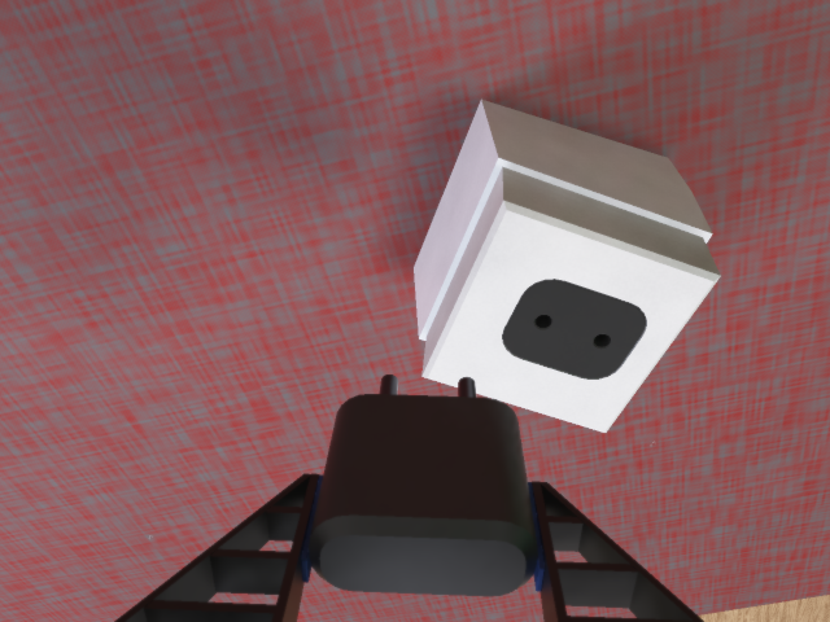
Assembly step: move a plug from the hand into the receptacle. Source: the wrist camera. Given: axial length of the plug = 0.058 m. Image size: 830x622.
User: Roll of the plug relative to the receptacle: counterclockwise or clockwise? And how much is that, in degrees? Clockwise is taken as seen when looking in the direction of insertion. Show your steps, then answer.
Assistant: Across its tip, its midline runs from (381, 380) to (475, 383)
Matched to the receptacle, that would run from (383, 368) to (471, 395)
So it's rolled about 18° counterclockwise
Final answer: Counterclockwise, 18 degrees
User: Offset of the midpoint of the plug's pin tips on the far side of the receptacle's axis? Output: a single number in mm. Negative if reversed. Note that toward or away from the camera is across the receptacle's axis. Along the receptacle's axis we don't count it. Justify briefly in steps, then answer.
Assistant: Tip at (428, 381), receptacle at (573, 331)
Gap along the axis ≈ 37.9 mm
Pushed straight in, it lands at (437, 294)
Its miss has a component of 41.8 px to the near side
Scale that way ≈ 2.75 px/mm
Offset = 41.8 / 2.75 = 15.2 mm
Final answer: -15.2
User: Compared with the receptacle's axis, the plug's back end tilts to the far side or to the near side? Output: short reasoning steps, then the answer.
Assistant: If it were straight, the plug would be seen about 42° from end-on
It's seen about 34° from end-on
Its back end leans 42 - 34 = 8° to the near side, so its tip points to the far side
Final answer: Near side
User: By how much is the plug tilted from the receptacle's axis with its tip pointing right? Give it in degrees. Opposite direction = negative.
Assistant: -4
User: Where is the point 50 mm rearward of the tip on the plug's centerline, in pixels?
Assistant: (423, 531)
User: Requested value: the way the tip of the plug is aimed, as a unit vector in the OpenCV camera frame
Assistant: [0.03, -0.49, 0.87]
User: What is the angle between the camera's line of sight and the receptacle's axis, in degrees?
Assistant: 38 degrees
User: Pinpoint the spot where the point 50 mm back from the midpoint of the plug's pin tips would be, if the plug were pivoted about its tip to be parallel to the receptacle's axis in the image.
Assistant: (410, 555)
